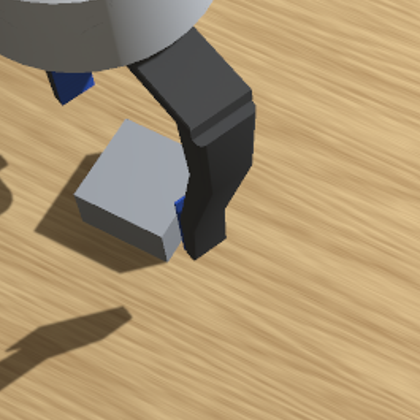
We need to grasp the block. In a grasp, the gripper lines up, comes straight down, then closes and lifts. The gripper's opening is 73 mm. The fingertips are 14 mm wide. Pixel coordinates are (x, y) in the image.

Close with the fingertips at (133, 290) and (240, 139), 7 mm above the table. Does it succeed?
Yes
